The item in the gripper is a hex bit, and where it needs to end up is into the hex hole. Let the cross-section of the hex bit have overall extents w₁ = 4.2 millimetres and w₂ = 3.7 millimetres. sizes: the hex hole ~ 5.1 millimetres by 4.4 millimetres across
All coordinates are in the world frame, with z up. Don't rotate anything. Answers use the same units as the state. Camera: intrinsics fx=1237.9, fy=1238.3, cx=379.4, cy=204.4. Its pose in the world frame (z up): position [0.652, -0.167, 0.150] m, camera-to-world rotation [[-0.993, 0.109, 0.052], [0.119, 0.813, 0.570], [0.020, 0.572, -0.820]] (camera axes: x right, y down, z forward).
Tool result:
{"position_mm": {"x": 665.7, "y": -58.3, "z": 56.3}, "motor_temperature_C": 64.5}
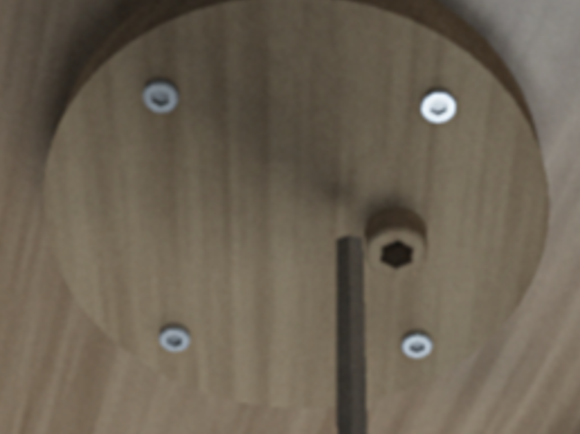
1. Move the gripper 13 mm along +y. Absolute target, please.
{"x": 665.7, "y": -45.3, "z": 56.3}
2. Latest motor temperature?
64.5 C
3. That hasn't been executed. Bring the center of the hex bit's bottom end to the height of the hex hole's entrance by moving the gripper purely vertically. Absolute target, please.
{"x": 665.7, "y": -58.3, "z": 54.4}
